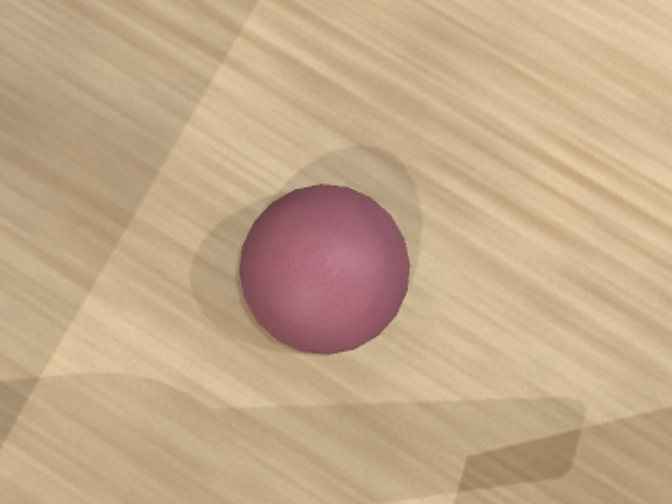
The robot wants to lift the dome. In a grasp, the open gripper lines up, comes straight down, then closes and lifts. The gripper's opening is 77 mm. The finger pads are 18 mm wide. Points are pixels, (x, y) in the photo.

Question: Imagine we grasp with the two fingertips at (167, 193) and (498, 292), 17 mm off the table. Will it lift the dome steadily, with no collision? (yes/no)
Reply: no
